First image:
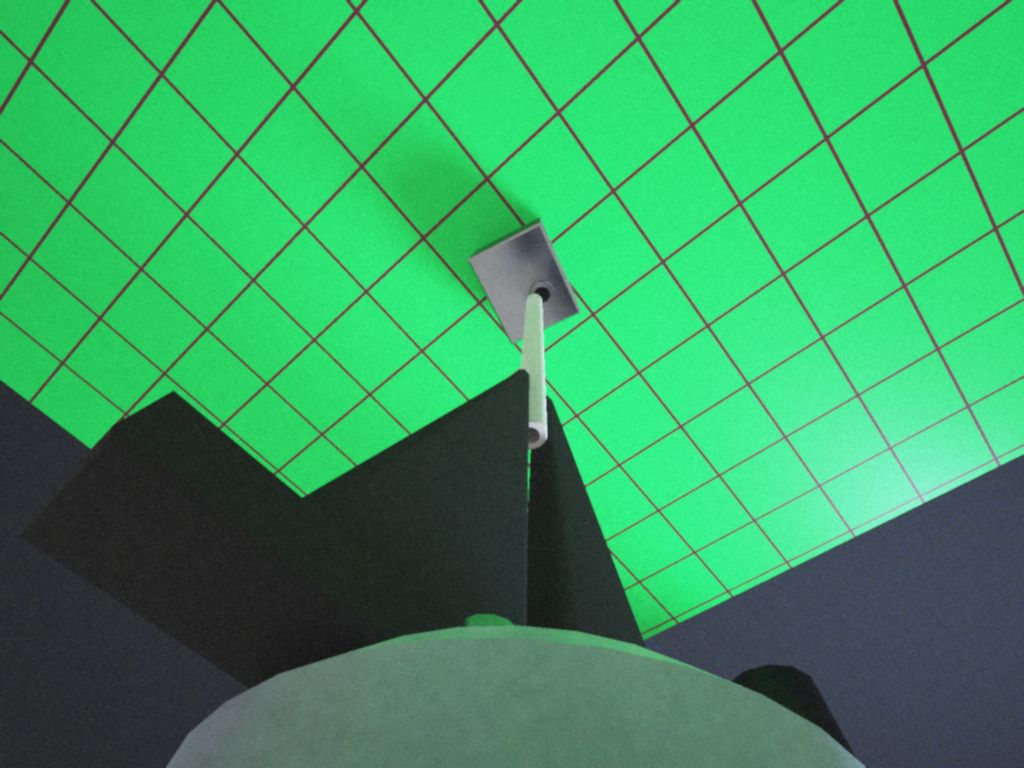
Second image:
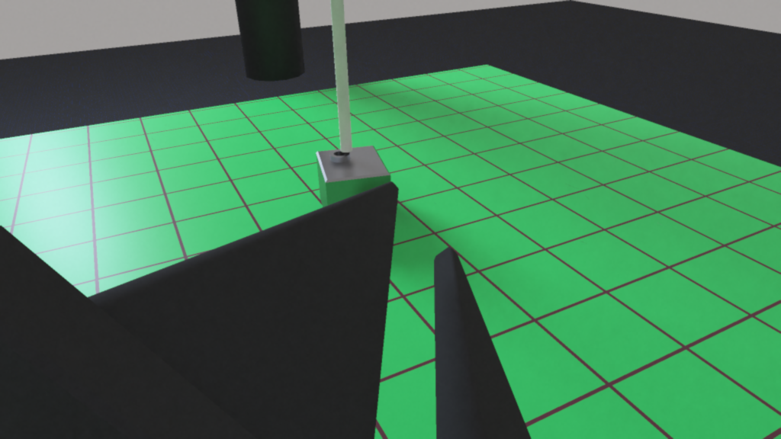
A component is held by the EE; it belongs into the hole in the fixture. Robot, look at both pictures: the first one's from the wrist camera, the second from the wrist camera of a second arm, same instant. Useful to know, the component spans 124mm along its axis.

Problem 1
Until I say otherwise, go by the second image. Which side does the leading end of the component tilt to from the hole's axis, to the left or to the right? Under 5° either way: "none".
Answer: none
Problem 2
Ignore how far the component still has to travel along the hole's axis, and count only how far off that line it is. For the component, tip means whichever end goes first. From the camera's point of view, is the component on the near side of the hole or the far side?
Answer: The far side.
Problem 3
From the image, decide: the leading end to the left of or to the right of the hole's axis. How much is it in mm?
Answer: 4.1 mm right
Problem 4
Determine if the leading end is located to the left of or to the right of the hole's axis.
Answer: right
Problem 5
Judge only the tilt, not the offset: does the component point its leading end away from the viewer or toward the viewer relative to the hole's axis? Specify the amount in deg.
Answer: 0°
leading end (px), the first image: (534, 301)
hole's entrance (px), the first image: (541, 294)
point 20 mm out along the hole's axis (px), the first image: (542, 305)
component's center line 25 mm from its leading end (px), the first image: (533, 315)
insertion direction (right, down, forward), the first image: [0.05, -0.40, 0.92]
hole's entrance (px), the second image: (339, 153)
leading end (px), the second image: (346, 150)
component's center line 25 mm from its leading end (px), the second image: (343, 110)
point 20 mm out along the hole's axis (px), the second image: (337, 121)
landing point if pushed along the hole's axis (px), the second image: (346, 152)
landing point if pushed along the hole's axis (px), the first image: (534, 300)
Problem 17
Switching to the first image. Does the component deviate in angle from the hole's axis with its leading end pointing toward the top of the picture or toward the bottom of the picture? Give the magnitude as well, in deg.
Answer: 0°
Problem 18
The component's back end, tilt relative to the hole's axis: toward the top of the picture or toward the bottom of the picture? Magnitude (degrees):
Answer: 0°
